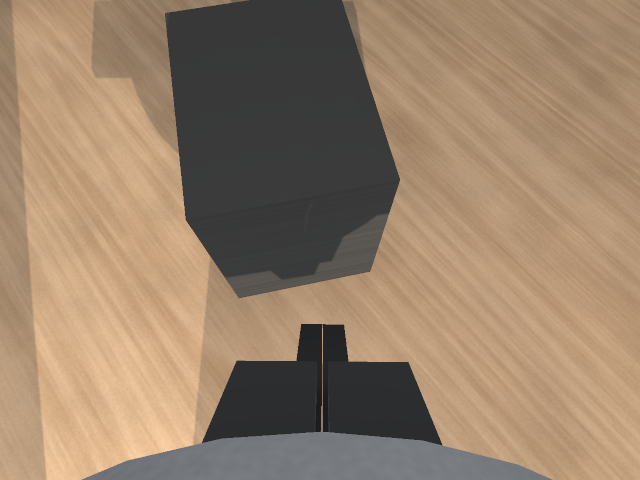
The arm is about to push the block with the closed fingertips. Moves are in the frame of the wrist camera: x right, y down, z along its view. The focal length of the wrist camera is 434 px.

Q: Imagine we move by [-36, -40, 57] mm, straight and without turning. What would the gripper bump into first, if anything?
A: The block

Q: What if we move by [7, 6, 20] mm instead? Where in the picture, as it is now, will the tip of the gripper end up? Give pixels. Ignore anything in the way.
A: [342, 357]

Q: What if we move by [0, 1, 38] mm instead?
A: [321, 328]

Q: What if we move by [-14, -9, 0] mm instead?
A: [273, 323]
